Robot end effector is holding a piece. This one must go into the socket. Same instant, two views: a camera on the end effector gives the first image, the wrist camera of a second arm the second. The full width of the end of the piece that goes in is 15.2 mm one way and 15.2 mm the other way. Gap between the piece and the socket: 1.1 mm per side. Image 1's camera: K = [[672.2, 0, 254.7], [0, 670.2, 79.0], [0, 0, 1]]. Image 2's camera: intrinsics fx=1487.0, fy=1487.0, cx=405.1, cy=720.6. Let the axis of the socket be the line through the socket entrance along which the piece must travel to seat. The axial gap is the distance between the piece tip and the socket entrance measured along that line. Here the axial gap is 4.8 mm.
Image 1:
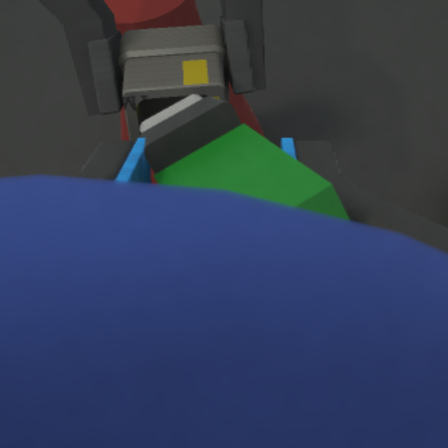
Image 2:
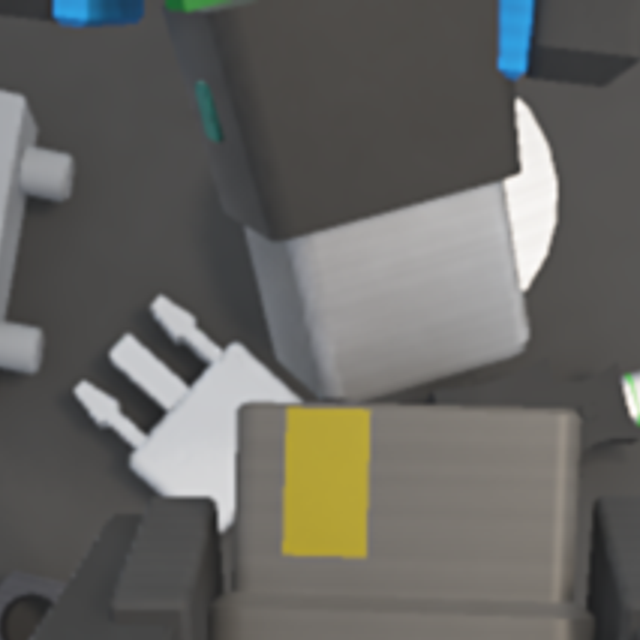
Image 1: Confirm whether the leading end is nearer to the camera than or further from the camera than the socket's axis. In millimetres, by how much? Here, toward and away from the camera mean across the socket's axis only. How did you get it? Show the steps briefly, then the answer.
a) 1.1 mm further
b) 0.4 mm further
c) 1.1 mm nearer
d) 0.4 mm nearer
Image 1: leading end at (183, 136), socket at (177, 126)
Image 2: leading end at (399, 356), socket at (416, 427)
Let g be the gap along the axis, d the offset away from image 1's camera, and s the offset to the right in image 1
s ≈ 1.2 mm
In image 1 it looks 2.2 mm out along the axis: 0.63 g + 0.77 d = 2.2
In image 2 it looks 4.9 mm out along the axis: 0.99 g - 0.13 d - 0.01 s = 4.9
Solving: g = 4.8 mm, d = -1.1 mm
So: c

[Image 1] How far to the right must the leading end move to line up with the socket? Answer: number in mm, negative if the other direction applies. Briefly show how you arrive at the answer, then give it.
Leading end at (183, 136), socket at (177, 126)
Gap along the axis ≈ 4.8 mm
Pushed straight in, it lands at (182, 122)
Its miss has a component of 5.3 px to the right
Scale that way ≈ 4.41 px/mm
Offset = 5.3 / 4.41 = 1.2 mm
So: -1.2

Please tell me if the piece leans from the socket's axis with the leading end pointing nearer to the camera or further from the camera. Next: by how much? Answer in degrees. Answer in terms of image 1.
28° further

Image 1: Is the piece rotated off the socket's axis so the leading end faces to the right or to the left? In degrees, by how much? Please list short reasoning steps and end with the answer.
Leading end at (183, 136)
30 mm back along its center line: (213, 170)
If it were straight, that would be at (187, 240)
The difference has a component of 27.6 px to the right
At about 5.49 px/mm, that's 27.6 / 5.49 = 5.0 mm
Its rear end leans asin(5.0 / 30) = 10° that way, so its leading end points to the left
So: 10° left

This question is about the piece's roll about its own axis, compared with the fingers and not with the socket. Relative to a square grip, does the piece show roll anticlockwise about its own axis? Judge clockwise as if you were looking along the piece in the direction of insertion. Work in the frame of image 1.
yes

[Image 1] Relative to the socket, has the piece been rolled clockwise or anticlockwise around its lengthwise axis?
anticlockwise

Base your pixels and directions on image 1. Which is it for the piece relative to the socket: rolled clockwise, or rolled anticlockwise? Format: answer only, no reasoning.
anticlockwise
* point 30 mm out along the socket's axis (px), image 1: (180, 225)
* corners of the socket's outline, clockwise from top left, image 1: (134, 99), (213, 93), (217, 151), (143, 158)
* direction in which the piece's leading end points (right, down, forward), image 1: [-0.28, -0.12, 0.95]
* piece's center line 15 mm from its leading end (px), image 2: (355, 136)
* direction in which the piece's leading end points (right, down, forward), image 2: [0.19, 0.85, 0.50]
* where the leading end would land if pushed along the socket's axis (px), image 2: (397, 424)
